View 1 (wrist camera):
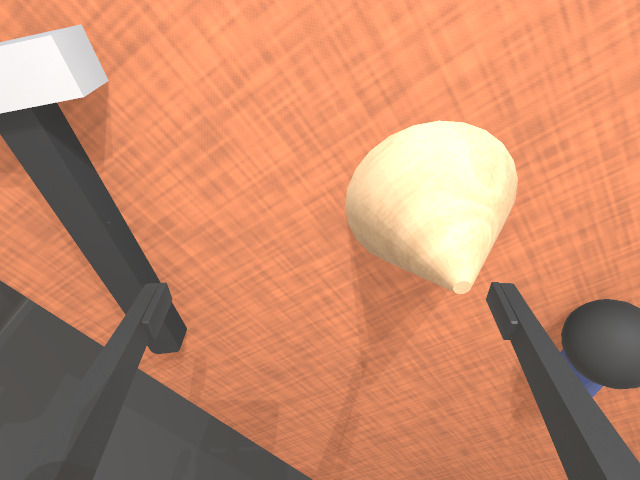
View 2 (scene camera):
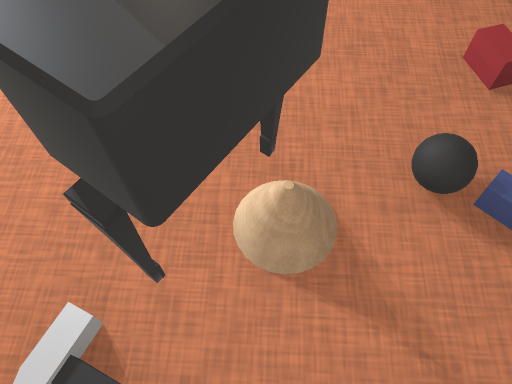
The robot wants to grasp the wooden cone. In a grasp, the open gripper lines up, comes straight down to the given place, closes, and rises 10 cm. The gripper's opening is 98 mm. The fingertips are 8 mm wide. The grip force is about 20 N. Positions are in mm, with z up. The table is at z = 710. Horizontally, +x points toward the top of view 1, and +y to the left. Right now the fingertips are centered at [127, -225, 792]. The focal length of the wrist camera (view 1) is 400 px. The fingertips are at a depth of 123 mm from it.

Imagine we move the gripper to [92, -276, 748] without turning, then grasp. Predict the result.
It slips out as the fingers close.

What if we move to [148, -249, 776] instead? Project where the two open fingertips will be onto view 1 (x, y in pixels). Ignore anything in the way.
[247, 208] and [566, 206]

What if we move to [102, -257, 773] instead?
[282, 303] and [539, 303]
